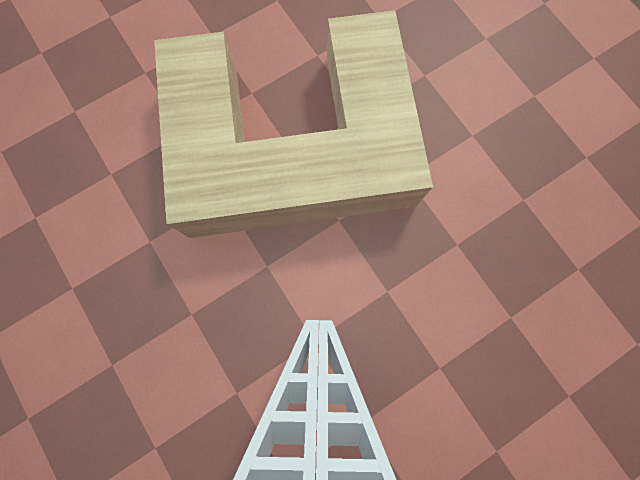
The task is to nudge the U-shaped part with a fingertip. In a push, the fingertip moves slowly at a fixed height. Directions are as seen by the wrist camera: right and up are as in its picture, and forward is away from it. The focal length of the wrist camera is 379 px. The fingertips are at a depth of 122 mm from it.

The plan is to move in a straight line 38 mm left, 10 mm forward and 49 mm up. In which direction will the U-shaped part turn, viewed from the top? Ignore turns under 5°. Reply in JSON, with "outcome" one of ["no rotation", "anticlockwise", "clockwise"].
{"outcome": "clockwise"}

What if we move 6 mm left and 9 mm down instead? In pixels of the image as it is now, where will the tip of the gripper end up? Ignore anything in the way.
(300, 357)

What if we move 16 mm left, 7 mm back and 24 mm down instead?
(266, 412)
